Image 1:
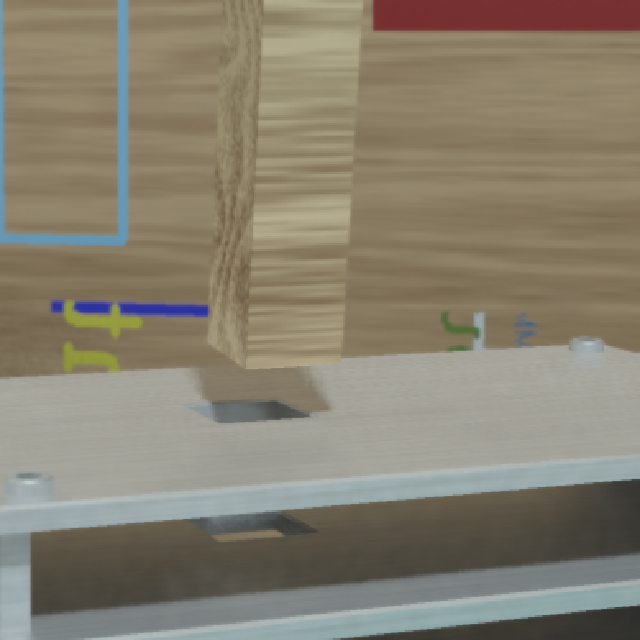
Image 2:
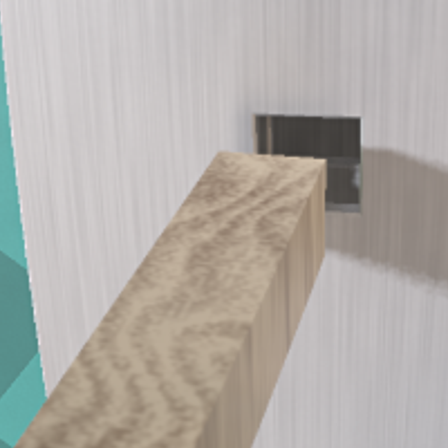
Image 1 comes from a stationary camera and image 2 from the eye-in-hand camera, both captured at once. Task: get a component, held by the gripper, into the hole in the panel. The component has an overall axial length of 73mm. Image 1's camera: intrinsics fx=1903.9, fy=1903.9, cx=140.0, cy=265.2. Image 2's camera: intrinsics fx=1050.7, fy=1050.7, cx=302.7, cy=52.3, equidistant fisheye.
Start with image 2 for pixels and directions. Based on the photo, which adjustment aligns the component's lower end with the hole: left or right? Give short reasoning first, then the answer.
Leading end at [272, 204], hole at [307, 166]
Gap along the axis ≈ 7.3 mm
Pushed straight in, it lands at [279, 176]
Its miss has a component of 25.2 px left
Scale that way ≈ 8.61 px/mm
Offset = 25.2 / 8.61 = 2.9 mm
Answer: Right
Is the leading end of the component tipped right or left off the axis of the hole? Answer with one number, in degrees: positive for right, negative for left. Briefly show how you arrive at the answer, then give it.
Leading end at [272, 204]
30 mm back along its center line: [194, 354]
If it were straight, that would be at [232, 359]
The difference has a component of 38.1 px left
At about 11.73 px/mm, that's 38.1 / 11.73 = 3.2 mm
Its rear end leans asin(3.2 / 30) = 6° that way, so its leading end points right
Answer: 6
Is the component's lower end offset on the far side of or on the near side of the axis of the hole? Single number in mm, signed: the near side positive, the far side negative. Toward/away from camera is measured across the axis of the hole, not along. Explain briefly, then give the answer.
Image 2: leading end at [272, 204], hole at [307, 166]
Image 1: leading end at [273, 352], hole at [250, 410]
Let g be the gap along the axis, d the offset away from image 2's camera, and s the offset to the right in image 2
s ≈ -2.9 mm
In image 2 it looks 4.9 mm out along the axis: 0.42 g + 0.91 d + 0.03 s = 4.9
In image 1 it looks 6.7 mm out along the axis: 0.98 g + 0.04 d + 0.19 s = 6.7
Solving: g = 7.3 mm, d = 2.1 mm
Answer: -2.1
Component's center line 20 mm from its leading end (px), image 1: [282, 184]
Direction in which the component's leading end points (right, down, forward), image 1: [-0.03, 0.98, 0.22]
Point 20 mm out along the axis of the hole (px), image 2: [290, 249]
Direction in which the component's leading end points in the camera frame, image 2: [0.20, -0.30, 0.93]
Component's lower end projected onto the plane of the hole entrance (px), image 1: [272, 414]
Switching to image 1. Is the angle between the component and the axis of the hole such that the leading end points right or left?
Left
